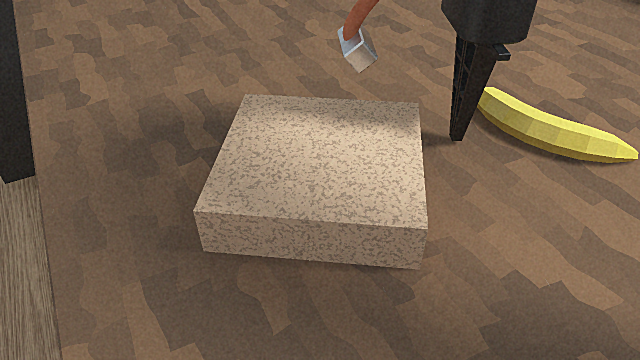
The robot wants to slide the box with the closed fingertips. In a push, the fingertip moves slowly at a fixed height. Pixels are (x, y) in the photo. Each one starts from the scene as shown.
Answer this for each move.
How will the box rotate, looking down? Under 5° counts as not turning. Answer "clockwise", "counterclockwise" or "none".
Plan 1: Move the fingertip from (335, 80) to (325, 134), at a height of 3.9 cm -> none
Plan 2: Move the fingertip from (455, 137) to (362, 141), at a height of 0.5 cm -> counterclockwise
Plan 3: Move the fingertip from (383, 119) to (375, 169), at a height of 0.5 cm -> clockwise
